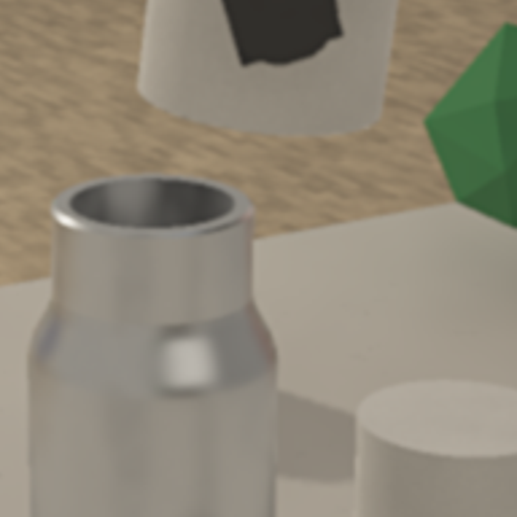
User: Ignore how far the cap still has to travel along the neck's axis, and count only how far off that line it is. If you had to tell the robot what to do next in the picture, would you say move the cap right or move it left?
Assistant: I'd say move it left.
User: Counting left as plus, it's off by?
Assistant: -14.3 mm
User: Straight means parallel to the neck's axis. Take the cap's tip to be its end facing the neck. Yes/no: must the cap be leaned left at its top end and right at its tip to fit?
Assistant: yes
